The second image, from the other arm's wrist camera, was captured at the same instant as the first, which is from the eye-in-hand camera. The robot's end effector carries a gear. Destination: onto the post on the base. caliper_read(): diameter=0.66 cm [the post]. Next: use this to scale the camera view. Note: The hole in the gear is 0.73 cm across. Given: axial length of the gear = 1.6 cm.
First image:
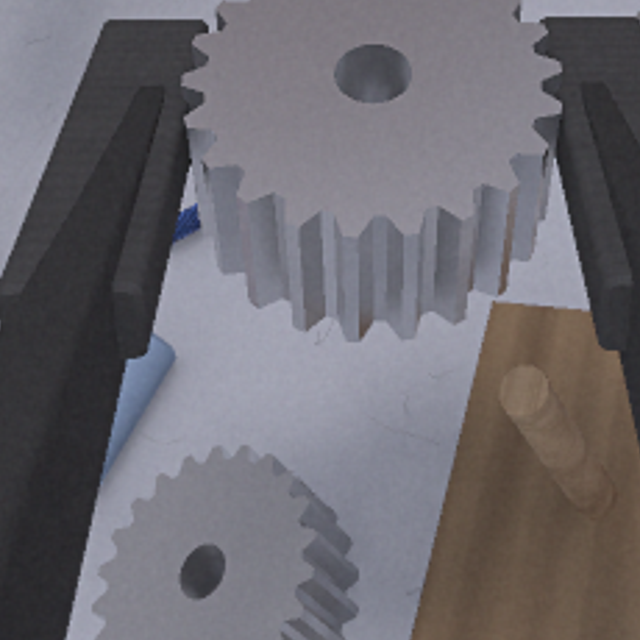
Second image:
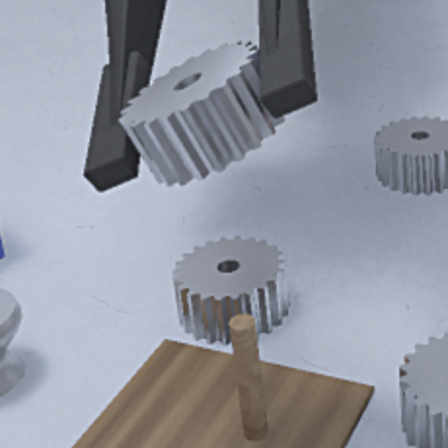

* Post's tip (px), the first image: (523, 390)
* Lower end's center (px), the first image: (373, 180)
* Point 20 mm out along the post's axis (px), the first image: (472, 314)
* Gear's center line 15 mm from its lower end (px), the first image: (373, 82)
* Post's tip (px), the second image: (242, 322)
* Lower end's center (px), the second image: (221, 139)
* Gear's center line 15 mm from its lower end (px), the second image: (190, 86)
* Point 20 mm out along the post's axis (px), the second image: (233, 253)
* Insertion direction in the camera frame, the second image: [0.09, 0.93, 0.34]
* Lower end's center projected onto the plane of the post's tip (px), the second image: (243, 319)
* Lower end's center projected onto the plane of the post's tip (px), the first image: (521, 397)

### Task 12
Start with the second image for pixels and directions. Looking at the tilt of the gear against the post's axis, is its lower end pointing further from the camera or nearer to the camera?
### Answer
Nearer

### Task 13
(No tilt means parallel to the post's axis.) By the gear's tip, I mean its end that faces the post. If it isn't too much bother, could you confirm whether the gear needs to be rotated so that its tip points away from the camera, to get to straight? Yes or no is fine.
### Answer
Yes

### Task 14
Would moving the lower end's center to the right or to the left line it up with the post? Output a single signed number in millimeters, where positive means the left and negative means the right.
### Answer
0.5

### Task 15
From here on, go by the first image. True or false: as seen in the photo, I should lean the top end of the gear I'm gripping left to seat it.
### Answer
True

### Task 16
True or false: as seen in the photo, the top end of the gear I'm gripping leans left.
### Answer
False
